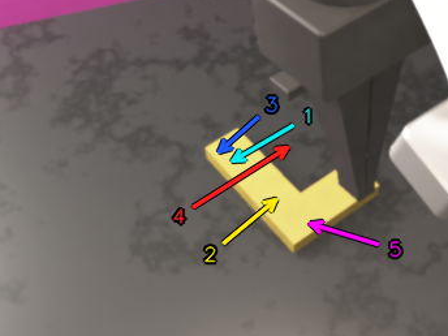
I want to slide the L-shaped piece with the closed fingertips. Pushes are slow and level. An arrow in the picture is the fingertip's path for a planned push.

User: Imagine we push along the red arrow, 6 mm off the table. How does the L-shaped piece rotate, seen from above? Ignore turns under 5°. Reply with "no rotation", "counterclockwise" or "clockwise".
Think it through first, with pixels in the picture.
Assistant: The push goes from (193, 206) to (287, 147).
In the picture, it goes mostly right.
The center of mass is at (288, 189).
The push's line passes above the center of mass.
Pushing right, above the center of mass, turns it clockwise.
Answer: clockwise
